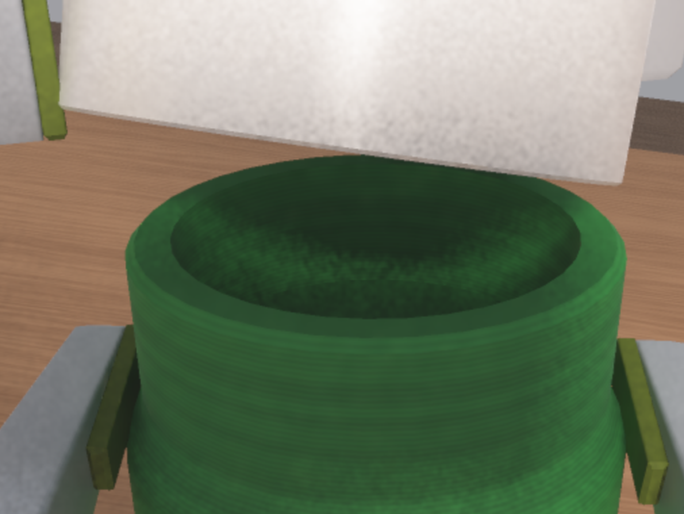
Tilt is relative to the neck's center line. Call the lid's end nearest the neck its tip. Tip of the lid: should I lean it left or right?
Right.
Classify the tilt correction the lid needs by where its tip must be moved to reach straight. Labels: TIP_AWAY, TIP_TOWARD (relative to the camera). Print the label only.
TIP_AWAY
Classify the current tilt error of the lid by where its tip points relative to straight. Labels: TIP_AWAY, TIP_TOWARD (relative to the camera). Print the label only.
TIP_TOWARD
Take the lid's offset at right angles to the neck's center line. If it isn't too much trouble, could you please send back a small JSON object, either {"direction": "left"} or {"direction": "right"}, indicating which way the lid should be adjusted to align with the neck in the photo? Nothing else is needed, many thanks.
{"direction": "right"}
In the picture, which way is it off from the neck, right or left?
left
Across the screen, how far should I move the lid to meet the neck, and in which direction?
3 mm to the right
